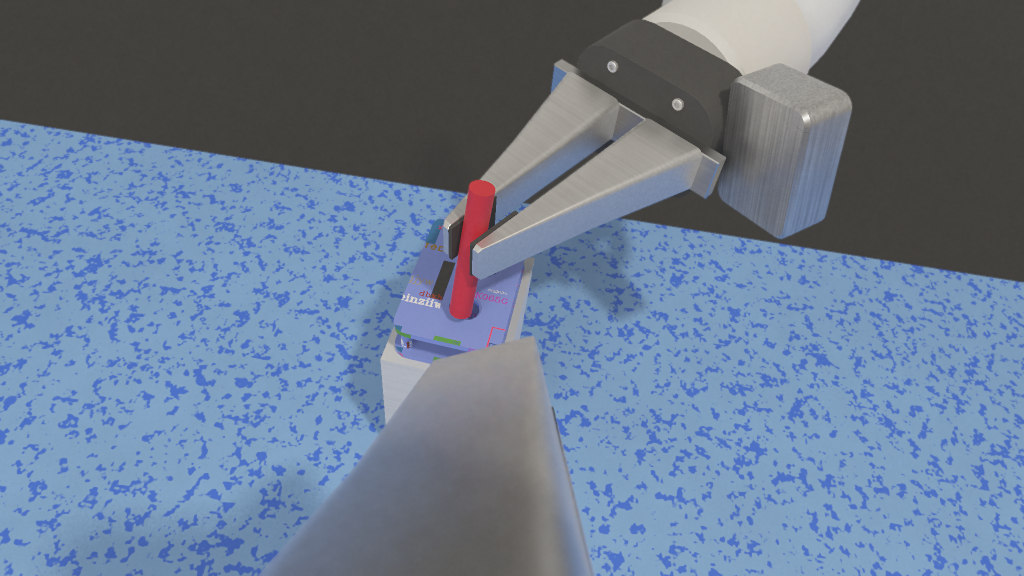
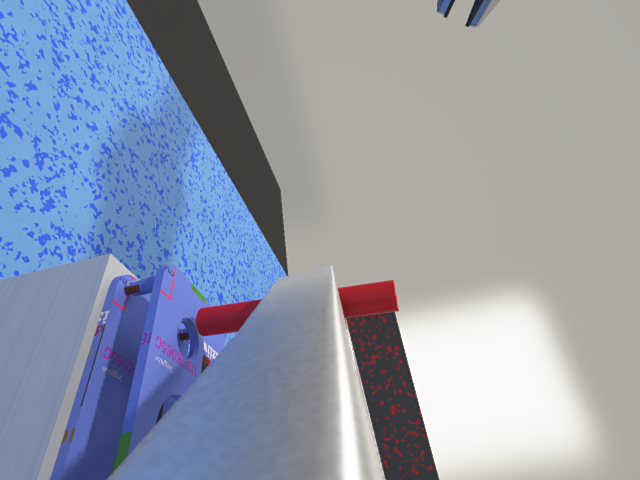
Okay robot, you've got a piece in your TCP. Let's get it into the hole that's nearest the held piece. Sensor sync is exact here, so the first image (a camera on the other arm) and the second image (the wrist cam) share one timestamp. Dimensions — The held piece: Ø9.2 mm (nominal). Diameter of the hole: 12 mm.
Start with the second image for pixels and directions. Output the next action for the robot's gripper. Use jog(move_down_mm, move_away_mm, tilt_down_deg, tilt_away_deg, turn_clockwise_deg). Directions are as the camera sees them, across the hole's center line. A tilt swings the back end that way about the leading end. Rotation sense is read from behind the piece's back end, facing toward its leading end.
jog(4.4, -3.6, -4, 6, 0)
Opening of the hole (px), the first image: [465, 307]
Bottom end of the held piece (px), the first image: [460, 310]
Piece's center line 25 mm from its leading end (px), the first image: [468, 266]
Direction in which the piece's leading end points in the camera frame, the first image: [-0.17, 0.70, 0.69]
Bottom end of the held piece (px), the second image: [203, 321]
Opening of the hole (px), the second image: [188, 339]
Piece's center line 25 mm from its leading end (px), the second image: [275, 311]
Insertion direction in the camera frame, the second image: [-0.97, 0.22, 0.10]
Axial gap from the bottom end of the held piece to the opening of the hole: 4.1 mm
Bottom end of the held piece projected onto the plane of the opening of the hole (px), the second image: [191, 324]
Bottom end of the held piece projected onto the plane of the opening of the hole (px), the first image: [460, 316]
